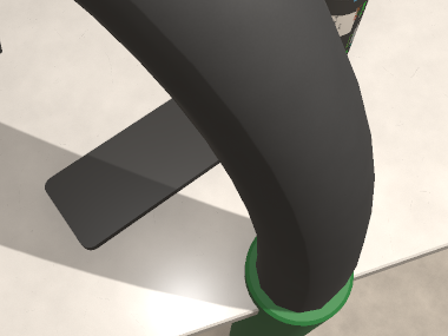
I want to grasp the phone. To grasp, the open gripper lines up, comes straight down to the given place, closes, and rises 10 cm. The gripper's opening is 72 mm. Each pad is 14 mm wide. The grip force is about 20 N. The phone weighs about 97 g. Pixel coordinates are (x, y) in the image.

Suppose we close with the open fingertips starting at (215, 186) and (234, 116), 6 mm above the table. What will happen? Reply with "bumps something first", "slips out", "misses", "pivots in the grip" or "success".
slips out
